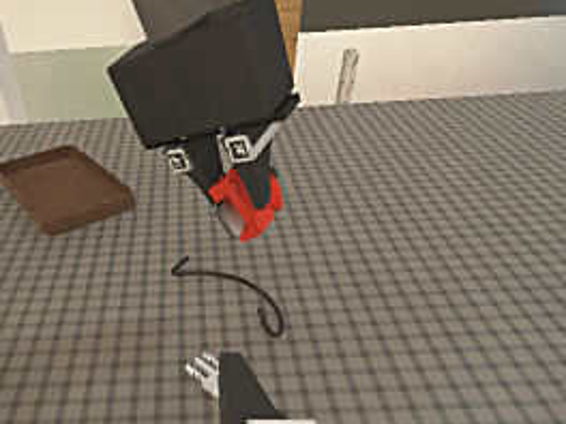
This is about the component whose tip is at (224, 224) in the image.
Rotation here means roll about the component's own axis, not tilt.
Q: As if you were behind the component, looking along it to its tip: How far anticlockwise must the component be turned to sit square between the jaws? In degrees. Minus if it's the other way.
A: 19
